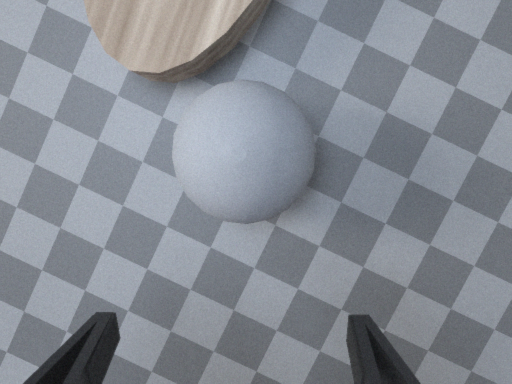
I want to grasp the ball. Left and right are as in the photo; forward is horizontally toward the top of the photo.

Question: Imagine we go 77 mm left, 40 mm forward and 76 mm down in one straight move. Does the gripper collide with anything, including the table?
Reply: Yes
